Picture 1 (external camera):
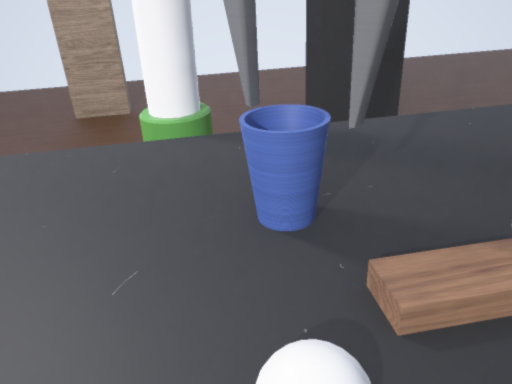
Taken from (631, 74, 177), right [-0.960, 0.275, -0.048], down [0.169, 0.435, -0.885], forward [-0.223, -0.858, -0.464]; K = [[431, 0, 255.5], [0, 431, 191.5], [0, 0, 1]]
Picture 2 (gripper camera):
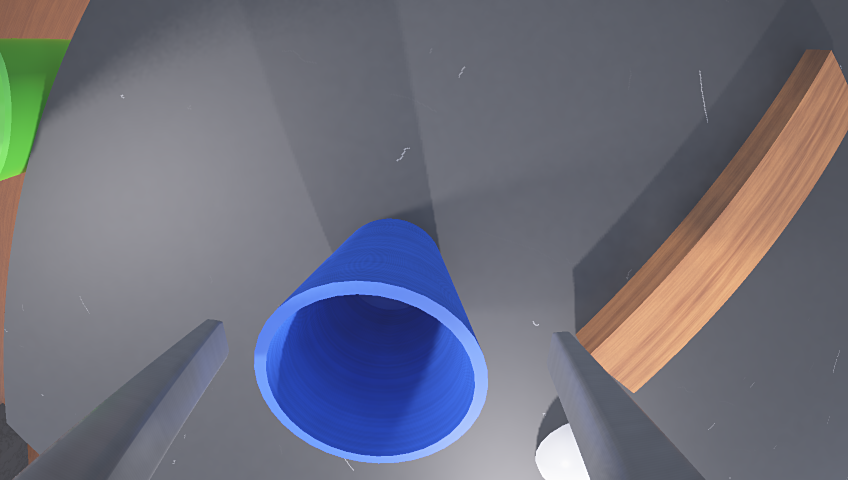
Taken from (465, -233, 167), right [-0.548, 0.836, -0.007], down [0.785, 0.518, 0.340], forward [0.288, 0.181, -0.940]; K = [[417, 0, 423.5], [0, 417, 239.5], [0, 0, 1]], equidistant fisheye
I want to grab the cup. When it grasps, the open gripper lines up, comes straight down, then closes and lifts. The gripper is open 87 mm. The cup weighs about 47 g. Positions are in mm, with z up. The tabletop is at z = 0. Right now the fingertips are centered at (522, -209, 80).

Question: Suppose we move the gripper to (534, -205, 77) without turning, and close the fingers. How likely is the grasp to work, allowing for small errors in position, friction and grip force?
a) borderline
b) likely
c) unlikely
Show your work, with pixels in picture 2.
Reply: Open fingertips: (228, 366) and (529, 380)
Their height above the table: 77 mm
Way in: clear.
The fingers overlap it by 4 mm from their tips.
Width at the pads: 63 mm
Once gripped, the pads press on it head-on.
Weight: about 47 g
Center of mass: (382, 311), 4 mm horizontally from the middle of where it's gripped
The pads can hold that.
Answer: b

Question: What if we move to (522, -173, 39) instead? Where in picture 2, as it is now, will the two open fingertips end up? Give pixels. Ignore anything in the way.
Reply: (357, 325) and (588, 326)

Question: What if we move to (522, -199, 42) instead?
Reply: (293, 294) and (542, 299)

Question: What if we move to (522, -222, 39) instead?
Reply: (242, 255) and (488, 262)

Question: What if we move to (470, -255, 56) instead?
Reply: (202, 78) and (511, 70)

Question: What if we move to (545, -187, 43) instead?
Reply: (296, 354) and (526, 361)

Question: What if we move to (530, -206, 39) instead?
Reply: (271, 297) and (512, 304)

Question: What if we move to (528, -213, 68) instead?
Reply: (224, 324) and (515, 336)

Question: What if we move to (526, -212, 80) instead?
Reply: (211, 339) and (529, 354)
